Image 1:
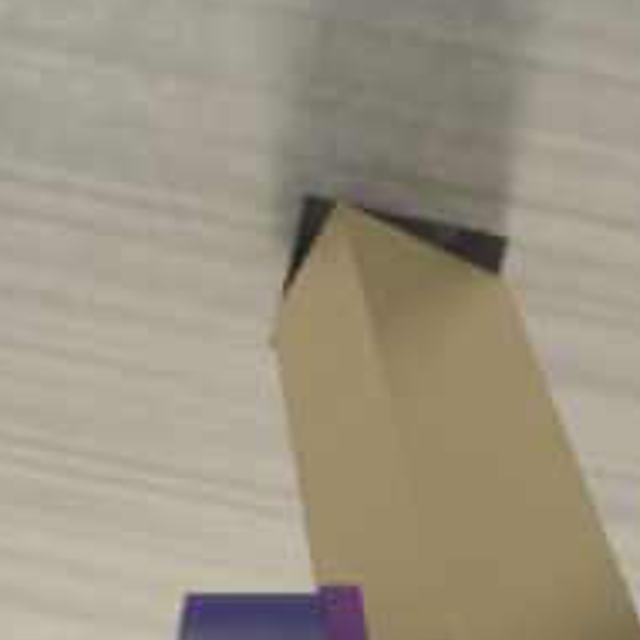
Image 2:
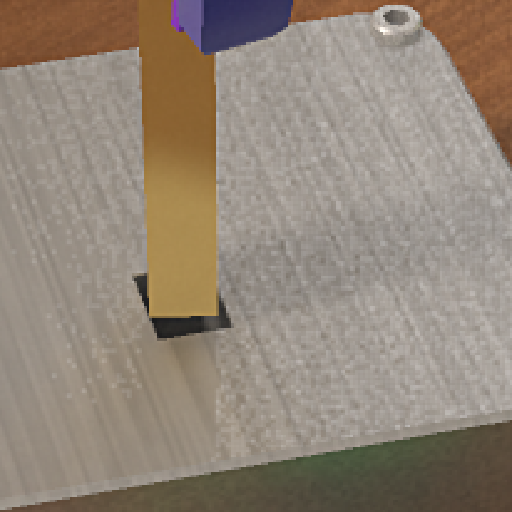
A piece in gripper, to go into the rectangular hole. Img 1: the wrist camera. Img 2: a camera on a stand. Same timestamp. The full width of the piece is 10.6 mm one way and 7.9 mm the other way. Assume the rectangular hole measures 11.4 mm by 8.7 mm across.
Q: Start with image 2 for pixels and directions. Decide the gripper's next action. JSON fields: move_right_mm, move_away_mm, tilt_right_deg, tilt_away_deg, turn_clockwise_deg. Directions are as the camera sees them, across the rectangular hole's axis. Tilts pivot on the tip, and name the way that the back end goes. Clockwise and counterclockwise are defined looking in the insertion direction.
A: {"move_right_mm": -0.1, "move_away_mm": -0.2, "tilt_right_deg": 2, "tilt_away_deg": 6, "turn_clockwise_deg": -16}
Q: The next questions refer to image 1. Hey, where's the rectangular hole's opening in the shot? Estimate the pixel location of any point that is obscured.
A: (389, 292)
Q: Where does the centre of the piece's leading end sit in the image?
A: (388, 302)
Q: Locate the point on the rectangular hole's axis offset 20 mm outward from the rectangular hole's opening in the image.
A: (403, 406)
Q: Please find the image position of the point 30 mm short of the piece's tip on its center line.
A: (456, 546)
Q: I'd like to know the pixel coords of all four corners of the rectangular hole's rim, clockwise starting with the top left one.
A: (306, 196), (507, 238), (469, 385), (273, 344)
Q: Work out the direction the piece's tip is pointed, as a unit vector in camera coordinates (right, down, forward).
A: [-0.04, -0.47, 0.88]
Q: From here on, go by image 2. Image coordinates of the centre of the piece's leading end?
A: (183, 282)
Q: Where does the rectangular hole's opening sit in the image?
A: (182, 300)
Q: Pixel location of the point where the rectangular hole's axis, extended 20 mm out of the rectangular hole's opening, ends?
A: (187, 163)
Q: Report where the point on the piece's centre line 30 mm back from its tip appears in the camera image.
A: (179, 88)
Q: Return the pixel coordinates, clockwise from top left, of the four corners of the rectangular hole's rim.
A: (133, 275), (205, 263), (232, 326), (158, 338)
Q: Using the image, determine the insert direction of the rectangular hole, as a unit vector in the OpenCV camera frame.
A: [0.02, 0.67, 0.75]
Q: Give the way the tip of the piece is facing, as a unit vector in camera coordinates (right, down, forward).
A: [0.07, 0.59, 0.81]
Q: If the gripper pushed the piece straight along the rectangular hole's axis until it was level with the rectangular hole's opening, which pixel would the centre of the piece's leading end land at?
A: (182, 299)
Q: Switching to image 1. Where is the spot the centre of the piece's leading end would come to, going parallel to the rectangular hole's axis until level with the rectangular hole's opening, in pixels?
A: (386, 289)
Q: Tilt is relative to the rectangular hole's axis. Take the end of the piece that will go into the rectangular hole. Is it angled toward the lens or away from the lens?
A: Toward the lens
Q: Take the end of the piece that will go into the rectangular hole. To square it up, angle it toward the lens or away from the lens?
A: Away from the lens
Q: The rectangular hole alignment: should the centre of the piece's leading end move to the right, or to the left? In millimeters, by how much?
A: Right, 0.1 mm
